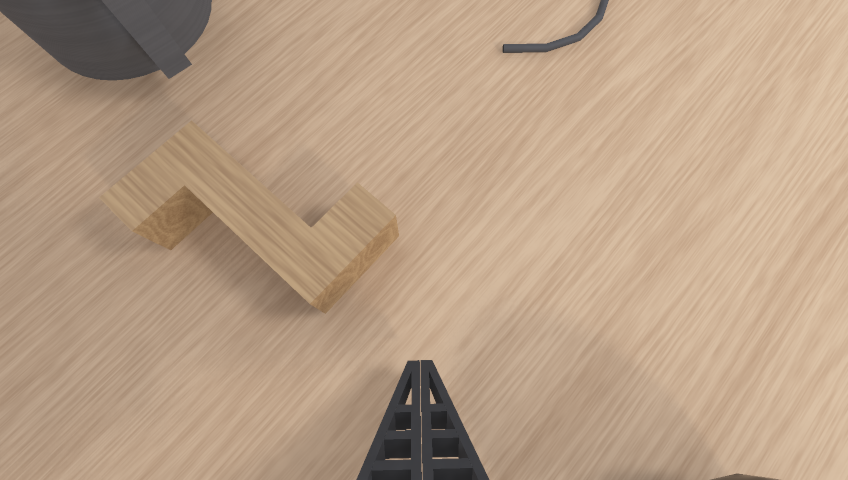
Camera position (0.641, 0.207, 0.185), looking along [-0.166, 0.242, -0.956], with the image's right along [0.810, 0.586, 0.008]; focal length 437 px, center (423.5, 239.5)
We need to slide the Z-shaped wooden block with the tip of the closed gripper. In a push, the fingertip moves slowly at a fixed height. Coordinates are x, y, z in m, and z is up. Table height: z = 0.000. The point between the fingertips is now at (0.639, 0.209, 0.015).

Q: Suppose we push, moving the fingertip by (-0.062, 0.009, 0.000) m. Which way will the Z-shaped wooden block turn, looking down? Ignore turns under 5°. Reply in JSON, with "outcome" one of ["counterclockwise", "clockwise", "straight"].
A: {"outcome": "straight"}
